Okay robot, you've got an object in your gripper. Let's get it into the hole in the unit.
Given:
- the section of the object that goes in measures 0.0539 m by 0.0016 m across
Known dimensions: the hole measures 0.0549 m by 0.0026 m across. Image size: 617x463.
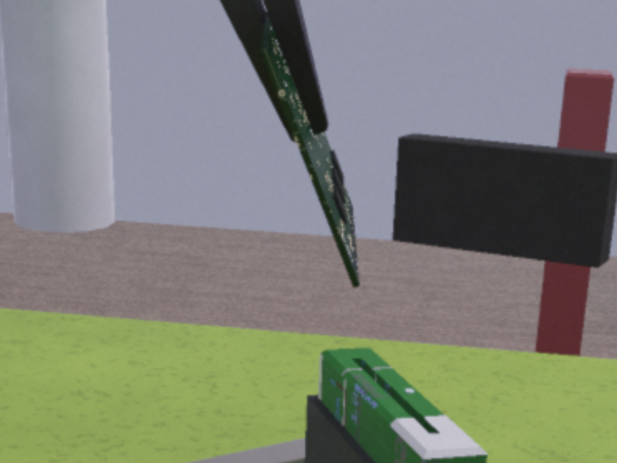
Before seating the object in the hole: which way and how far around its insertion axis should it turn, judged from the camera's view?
counterclockwise 17.2°
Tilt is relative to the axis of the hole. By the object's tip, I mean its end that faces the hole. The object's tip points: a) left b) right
b
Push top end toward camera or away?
away
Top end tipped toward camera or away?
toward
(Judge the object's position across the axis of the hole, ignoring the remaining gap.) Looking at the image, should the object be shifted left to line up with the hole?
No
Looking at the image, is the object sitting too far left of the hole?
Yes
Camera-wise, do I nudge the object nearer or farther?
nearer
